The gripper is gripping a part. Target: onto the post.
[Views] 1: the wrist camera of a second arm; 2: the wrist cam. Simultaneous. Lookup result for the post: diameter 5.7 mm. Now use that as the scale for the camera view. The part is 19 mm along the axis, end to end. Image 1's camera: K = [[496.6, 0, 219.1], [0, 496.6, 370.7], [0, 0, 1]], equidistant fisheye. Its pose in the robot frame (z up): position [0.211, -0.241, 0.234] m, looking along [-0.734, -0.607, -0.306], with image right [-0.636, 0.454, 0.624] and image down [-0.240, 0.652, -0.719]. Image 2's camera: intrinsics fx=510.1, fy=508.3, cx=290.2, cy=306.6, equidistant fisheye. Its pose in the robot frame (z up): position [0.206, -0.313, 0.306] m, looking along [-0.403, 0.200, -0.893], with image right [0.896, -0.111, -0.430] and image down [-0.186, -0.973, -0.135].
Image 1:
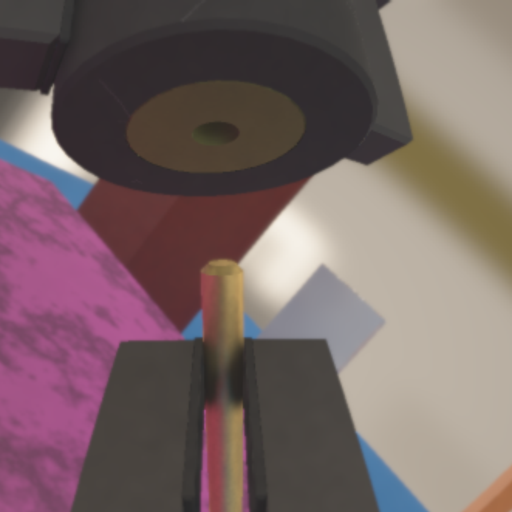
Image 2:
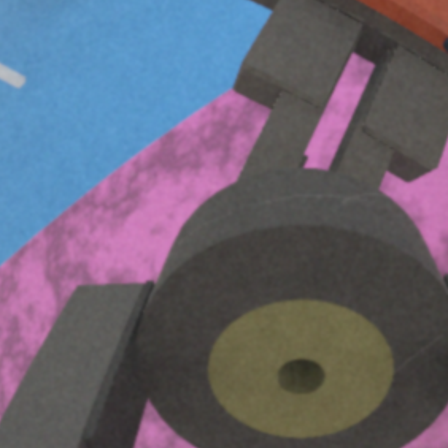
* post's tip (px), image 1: (221, 262)
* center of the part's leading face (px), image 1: (215, 134)
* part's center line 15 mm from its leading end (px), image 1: (209, 46)
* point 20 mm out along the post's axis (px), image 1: (219, 112)
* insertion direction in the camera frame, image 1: [0.02, 0.90, 0.43]
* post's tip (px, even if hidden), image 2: (274, 289)
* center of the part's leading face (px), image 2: (299, 294)
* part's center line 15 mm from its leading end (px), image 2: (300, 358)
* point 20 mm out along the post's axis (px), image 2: (297, 301)
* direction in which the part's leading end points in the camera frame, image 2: [0.00, -0.57, 0.82]
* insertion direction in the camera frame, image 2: [-0.19, -0.13, 0.97]
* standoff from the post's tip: 17.2 mm
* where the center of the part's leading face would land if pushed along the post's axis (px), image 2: (279, 284)
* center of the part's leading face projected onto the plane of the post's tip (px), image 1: (218, 264)
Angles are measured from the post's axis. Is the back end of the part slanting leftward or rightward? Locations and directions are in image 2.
It slants leftward.
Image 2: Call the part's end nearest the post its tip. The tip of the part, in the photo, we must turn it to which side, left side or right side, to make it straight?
left
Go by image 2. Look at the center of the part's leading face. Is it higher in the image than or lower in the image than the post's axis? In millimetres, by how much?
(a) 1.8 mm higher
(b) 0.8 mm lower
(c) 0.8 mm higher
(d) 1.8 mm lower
c
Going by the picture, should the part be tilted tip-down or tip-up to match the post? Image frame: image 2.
tip-down
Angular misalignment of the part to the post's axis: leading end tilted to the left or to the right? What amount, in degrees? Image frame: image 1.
right, 2 deg
